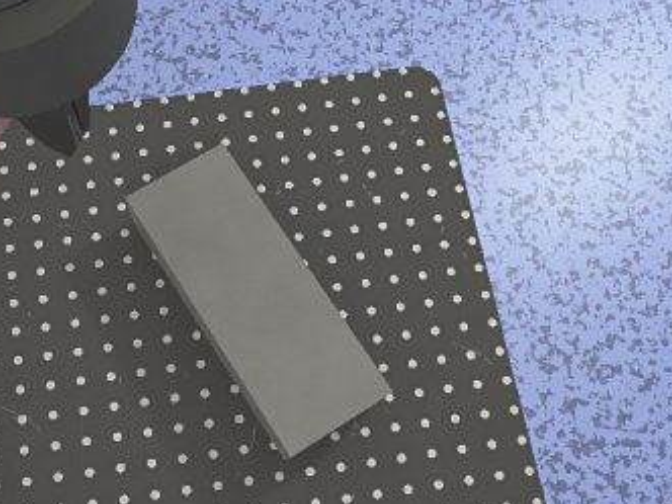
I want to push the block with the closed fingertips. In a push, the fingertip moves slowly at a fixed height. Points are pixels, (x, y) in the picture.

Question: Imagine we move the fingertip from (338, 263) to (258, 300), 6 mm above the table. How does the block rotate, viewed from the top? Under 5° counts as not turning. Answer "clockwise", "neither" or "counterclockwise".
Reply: neither
